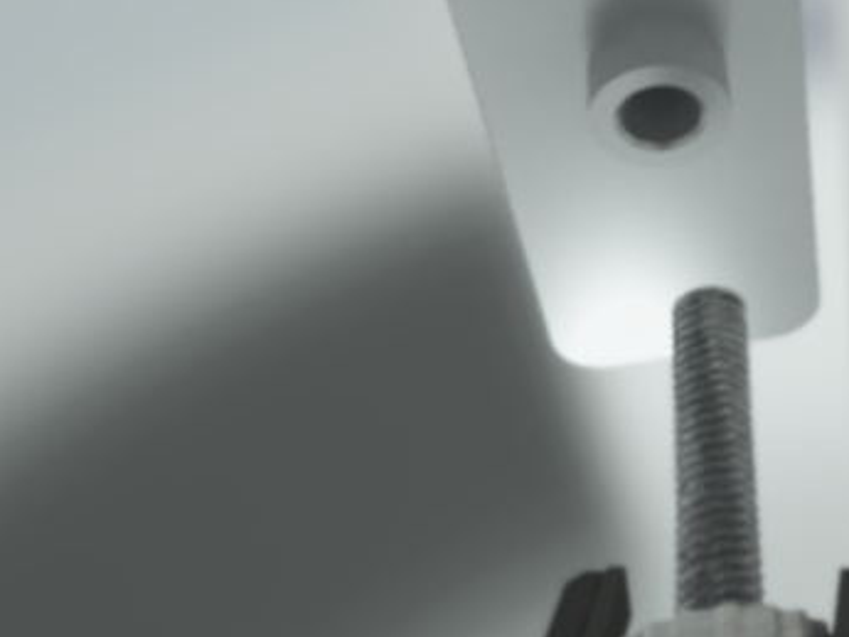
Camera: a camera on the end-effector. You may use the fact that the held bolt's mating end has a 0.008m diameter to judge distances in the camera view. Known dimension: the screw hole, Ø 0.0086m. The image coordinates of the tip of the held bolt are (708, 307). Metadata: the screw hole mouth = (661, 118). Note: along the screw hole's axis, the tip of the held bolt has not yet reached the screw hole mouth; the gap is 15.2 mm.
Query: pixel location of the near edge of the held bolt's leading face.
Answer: (707, 284)
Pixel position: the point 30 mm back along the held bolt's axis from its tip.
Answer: (719, 591)
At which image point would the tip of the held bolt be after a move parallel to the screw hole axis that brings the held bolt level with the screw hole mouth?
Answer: (699, 197)
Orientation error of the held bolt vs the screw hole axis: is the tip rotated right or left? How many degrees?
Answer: right, 2°
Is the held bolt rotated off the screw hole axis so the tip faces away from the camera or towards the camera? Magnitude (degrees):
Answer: towards, 1°
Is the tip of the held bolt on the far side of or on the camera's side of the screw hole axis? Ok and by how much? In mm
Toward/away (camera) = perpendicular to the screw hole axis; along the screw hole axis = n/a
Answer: far side, 12.9 mm
